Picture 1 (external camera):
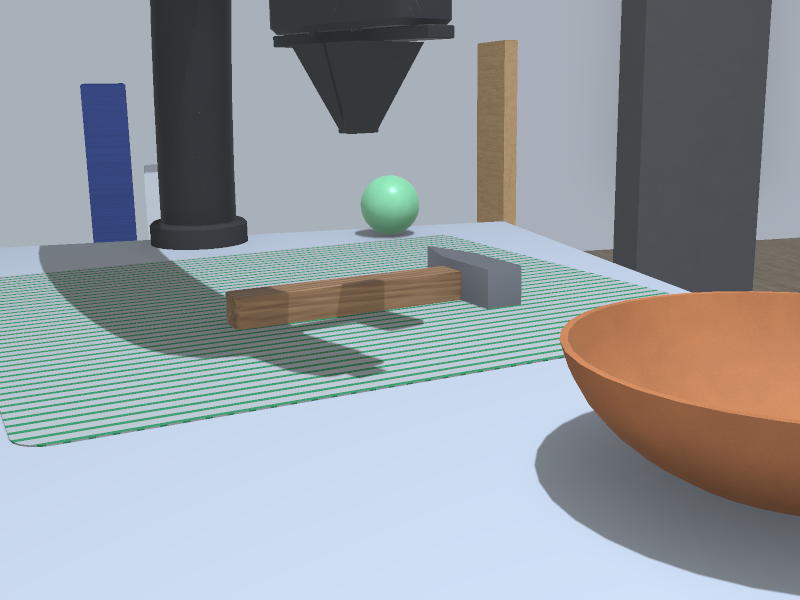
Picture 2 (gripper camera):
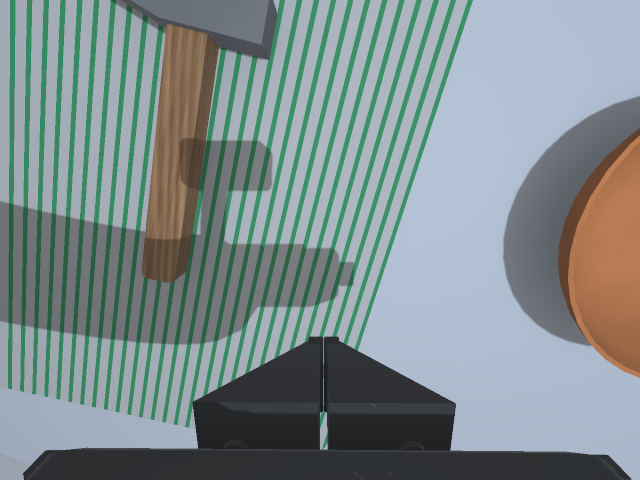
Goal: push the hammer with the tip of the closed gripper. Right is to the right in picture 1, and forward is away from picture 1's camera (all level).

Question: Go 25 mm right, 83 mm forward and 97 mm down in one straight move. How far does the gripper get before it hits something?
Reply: All the way
